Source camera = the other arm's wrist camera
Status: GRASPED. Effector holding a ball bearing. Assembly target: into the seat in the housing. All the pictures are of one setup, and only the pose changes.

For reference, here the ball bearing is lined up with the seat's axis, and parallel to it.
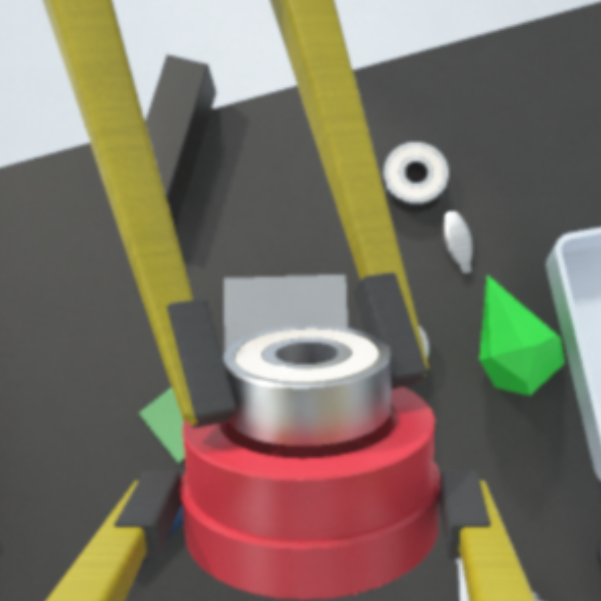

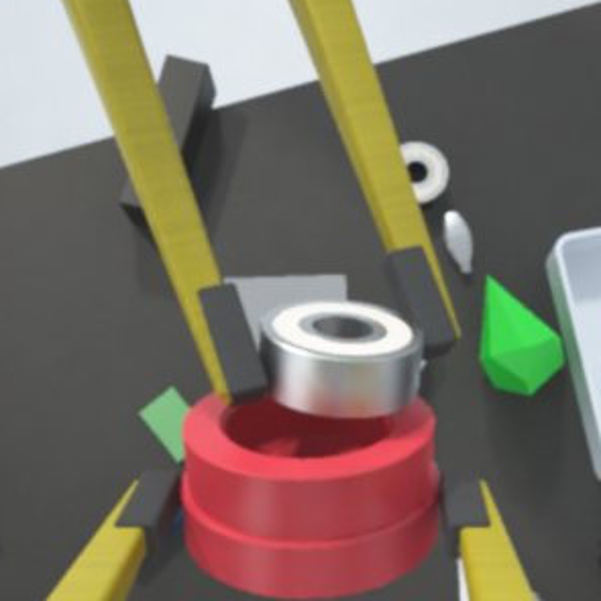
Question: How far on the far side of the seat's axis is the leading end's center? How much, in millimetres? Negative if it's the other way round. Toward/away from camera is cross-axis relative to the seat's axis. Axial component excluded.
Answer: 5
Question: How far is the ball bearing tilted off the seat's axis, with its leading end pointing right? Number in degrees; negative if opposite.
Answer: -6
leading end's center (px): [338, 381]
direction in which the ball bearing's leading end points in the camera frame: [-0.10, 0.88, 0.46]
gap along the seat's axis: 5 mm

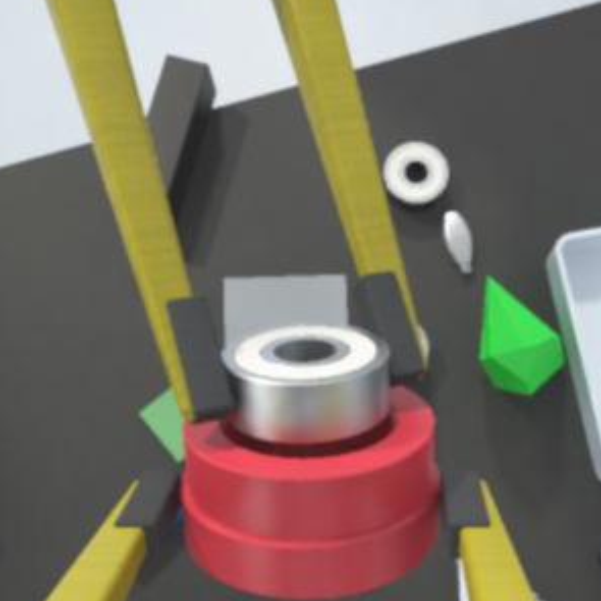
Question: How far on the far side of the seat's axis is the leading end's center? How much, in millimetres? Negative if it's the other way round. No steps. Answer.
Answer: 0
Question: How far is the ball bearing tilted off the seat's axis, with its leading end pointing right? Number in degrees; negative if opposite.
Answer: 1
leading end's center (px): [308, 405]
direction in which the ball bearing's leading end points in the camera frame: [0.01, 0.89, 0.45]
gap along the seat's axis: 2 mm

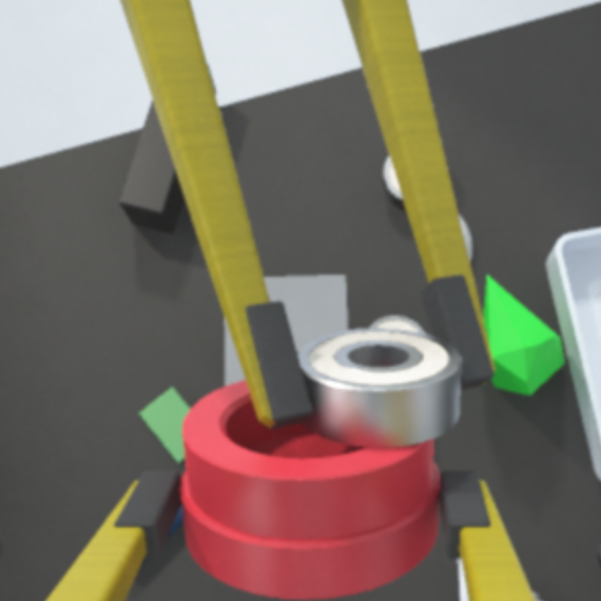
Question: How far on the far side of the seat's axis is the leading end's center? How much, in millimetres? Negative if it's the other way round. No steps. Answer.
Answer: 2
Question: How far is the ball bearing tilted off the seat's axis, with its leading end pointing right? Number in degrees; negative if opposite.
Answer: 0
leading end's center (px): [378, 410]
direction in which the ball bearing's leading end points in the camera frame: [0.00, 0.89, 0.45]
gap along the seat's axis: 0 mm

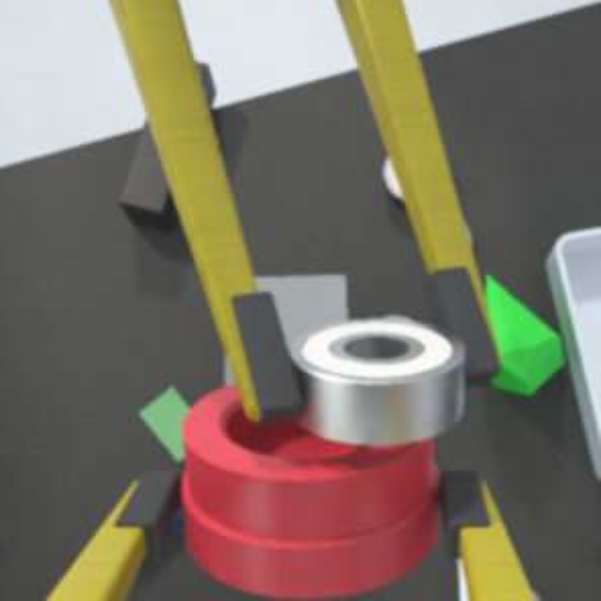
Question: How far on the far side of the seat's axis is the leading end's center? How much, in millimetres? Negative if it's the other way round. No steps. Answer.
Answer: -8
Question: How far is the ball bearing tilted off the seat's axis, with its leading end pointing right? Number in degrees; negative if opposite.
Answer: 0
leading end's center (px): [376, 406]
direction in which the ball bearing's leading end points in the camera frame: [0.00, 0.89, 0.45]
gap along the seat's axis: 6 mm

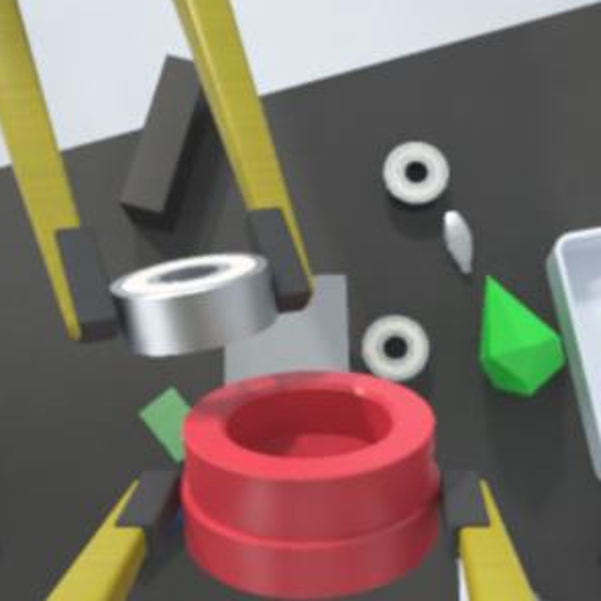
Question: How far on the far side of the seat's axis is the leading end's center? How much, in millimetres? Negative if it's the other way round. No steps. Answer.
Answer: 18
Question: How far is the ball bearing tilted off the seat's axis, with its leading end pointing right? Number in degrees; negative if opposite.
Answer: 7
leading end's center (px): [201, 328]
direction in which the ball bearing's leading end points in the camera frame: [0.13, 0.91, 0.40]
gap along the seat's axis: 12 mm
